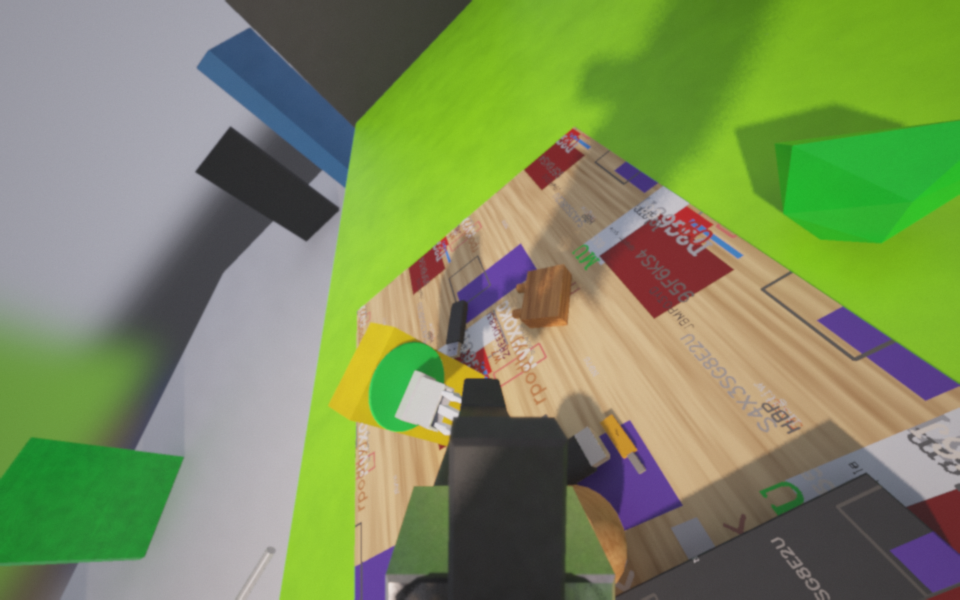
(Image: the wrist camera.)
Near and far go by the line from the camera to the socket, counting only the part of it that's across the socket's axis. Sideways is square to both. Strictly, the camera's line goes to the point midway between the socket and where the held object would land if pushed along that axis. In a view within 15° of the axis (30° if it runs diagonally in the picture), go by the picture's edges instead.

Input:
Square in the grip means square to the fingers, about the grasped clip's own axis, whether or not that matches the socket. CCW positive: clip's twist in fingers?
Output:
-15°

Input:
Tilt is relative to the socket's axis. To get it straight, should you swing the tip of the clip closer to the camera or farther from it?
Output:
closer

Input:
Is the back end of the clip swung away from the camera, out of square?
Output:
No

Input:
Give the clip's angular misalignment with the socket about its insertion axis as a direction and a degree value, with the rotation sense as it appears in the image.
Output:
anticlockwise 14 deg

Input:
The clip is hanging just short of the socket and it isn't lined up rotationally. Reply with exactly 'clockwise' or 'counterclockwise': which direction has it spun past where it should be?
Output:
counterclockwise

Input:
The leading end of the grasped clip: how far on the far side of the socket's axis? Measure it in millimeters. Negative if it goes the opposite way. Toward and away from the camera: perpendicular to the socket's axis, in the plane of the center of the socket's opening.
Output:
-8.6

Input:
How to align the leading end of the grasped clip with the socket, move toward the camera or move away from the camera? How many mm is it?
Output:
away, 8.6 mm

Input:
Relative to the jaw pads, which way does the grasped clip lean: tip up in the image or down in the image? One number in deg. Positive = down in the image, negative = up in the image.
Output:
0
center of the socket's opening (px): (441, 408)
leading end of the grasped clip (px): (442, 408)
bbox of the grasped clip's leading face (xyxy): [434, 390, 449, 426]
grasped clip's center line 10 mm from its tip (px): (453, 414)
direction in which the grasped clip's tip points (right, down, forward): [-0.64, -0.03, 0.77]
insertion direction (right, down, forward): [-0.73, -0.05, 0.68]
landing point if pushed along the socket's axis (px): (431, 403)
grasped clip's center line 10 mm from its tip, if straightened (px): (455, 414)
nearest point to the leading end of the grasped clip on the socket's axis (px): (452, 412)
